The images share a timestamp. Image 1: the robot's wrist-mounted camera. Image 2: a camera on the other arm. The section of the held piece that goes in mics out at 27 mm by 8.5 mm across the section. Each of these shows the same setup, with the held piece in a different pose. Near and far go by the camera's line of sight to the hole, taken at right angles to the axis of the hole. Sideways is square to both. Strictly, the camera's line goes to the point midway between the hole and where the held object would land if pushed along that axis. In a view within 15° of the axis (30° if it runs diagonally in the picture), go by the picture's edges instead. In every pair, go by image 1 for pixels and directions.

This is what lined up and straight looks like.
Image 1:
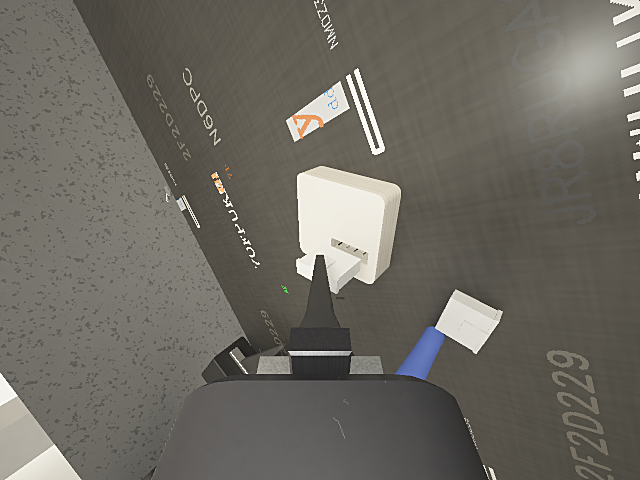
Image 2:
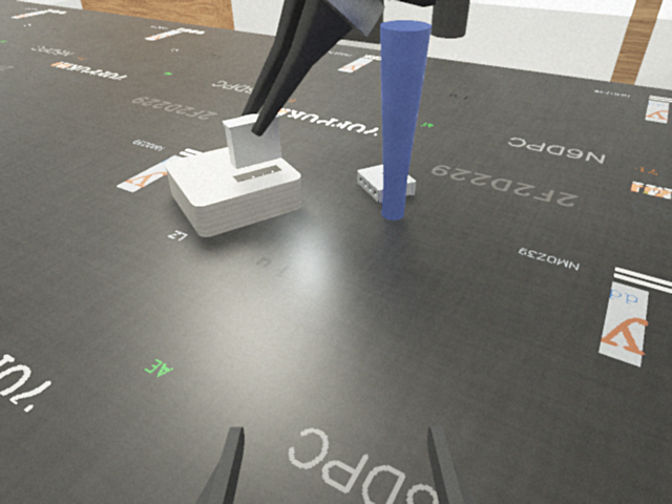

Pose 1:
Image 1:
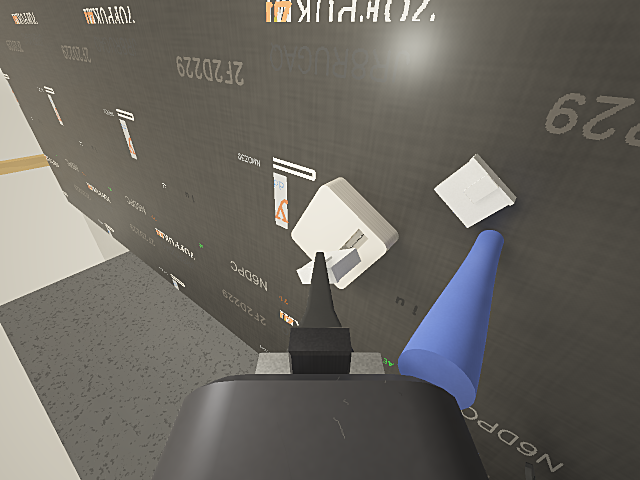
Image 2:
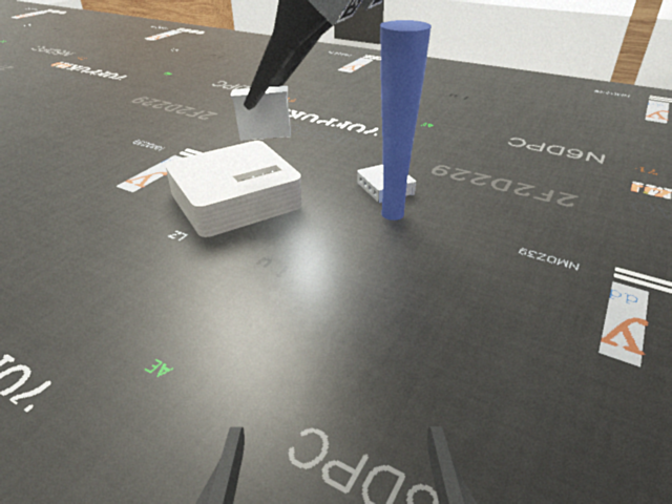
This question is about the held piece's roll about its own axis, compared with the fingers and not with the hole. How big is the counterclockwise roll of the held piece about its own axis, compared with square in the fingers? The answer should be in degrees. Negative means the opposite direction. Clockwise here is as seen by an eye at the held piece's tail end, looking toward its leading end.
30
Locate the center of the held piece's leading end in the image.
[341, 256]
